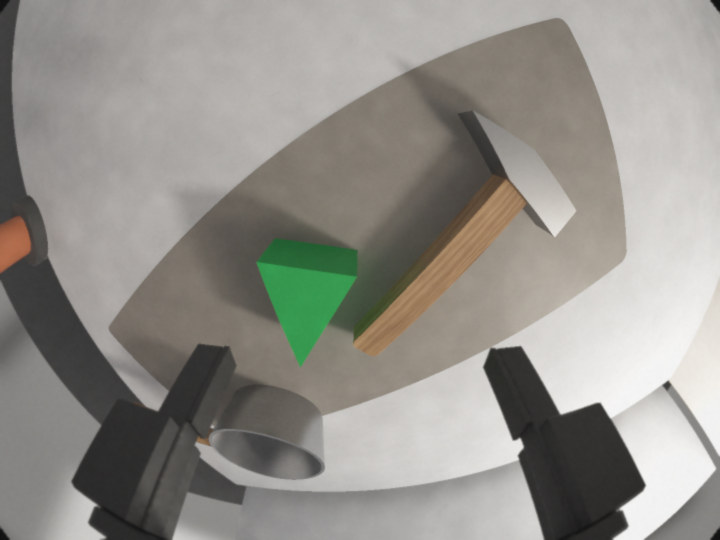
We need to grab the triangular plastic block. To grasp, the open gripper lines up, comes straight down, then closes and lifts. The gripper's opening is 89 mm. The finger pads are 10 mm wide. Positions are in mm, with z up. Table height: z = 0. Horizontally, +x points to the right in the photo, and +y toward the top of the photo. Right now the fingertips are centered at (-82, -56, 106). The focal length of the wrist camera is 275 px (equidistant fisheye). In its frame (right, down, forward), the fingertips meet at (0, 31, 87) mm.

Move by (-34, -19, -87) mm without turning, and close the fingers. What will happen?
It's held firmly, and lifts cleanly.
